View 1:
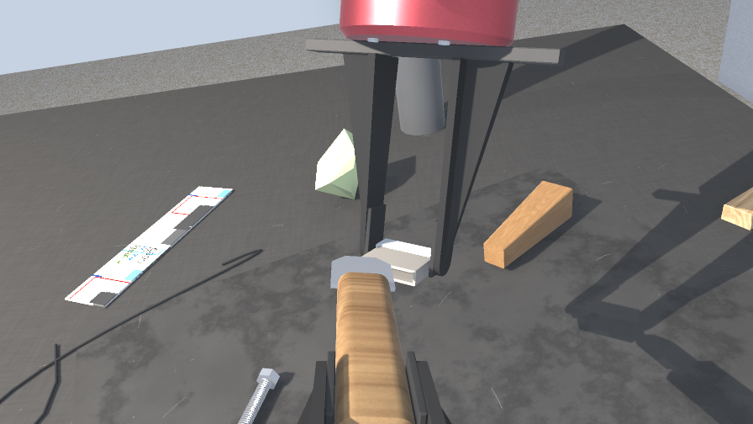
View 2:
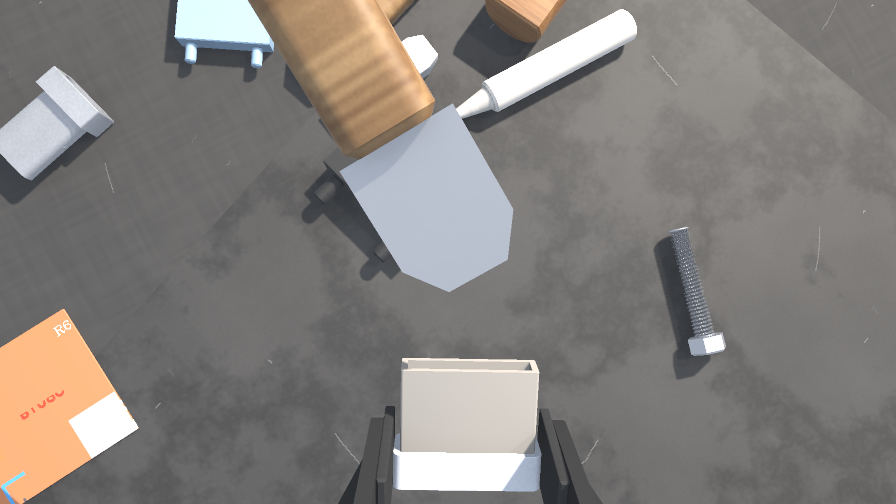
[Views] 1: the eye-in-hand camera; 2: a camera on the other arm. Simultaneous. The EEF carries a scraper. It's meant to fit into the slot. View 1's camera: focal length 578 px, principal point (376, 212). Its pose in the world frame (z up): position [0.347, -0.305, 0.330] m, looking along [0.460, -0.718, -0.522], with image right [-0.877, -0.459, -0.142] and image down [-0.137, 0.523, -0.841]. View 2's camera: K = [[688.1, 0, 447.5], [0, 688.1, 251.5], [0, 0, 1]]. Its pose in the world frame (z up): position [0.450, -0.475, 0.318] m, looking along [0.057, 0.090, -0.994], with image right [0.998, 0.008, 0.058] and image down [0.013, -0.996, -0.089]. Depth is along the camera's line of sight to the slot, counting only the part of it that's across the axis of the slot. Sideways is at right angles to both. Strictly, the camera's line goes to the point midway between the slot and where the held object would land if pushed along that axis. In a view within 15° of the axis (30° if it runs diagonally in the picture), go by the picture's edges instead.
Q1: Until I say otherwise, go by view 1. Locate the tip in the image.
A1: (360, 257)

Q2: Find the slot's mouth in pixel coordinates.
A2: (386, 271)

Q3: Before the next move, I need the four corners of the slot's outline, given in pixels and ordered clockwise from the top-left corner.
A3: (361, 260), (413, 273), (412, 283), (361, 270)

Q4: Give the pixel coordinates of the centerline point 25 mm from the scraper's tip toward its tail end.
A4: (362, 281)

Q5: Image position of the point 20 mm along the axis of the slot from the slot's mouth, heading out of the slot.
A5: (365, 286)

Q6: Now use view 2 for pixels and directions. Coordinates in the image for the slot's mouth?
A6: (469, 365)

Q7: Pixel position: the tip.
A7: (478, 275)

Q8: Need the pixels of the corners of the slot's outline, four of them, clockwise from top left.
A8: (408, 360), (529, 362), (532, 370), (407, 368)

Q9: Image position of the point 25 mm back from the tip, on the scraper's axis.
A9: (411, 163)

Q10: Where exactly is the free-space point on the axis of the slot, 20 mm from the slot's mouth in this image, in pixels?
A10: (472, 278)

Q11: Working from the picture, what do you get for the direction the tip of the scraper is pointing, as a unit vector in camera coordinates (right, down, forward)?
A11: [0.51, 0.84, 0.20]

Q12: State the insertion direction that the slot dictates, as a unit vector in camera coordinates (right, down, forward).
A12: [-0.03, 0.98, 0.22]

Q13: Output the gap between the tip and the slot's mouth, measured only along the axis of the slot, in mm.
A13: 24.5

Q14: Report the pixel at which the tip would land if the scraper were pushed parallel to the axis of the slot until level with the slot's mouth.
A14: (473, 393)

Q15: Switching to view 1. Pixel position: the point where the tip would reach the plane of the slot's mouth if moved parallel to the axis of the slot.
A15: (387, 241)

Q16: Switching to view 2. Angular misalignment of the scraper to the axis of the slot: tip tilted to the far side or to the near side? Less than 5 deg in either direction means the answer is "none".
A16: none

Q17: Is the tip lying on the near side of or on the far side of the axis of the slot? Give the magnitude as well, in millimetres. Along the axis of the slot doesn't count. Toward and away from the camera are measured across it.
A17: 15.1 mm to the near side

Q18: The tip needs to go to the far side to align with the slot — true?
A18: Yes

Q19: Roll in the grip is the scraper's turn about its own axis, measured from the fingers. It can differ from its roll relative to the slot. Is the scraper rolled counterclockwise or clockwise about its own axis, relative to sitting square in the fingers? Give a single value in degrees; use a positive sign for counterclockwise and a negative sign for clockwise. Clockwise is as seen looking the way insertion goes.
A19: -3.2

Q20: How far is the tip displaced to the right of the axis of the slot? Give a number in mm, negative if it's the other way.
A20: 1.1

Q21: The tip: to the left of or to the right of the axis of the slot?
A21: Right

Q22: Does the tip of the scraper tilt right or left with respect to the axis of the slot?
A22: Right

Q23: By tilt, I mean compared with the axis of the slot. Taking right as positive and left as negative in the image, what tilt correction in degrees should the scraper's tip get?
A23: -31.8°

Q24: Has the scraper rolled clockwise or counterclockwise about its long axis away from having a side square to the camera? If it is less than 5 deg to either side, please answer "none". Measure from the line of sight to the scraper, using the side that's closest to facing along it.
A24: Clockwise

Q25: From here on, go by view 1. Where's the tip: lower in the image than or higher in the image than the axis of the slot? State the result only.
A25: Higher

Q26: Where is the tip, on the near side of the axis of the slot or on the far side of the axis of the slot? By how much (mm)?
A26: 9.9 mm to the near side

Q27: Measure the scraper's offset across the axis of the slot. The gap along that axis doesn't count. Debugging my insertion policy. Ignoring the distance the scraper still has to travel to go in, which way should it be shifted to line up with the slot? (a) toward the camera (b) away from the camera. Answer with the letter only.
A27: b
